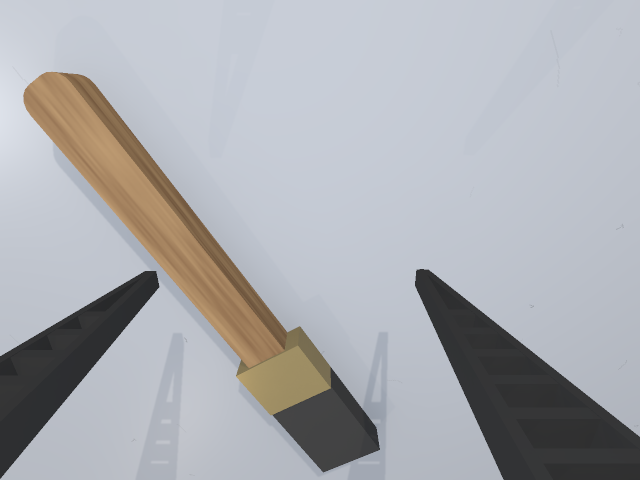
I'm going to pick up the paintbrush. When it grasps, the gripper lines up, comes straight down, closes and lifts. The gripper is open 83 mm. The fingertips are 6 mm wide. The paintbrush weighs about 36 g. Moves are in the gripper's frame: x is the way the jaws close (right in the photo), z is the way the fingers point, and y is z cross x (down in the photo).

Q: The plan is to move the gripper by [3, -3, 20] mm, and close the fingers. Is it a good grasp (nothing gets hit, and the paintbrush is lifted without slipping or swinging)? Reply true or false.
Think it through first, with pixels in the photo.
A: Open fingertips: [189, 246] and [412, 245]
Their height above the table: 8 mm
Way in: a finger hits the paintbrush at [174, 243].
Answer: false
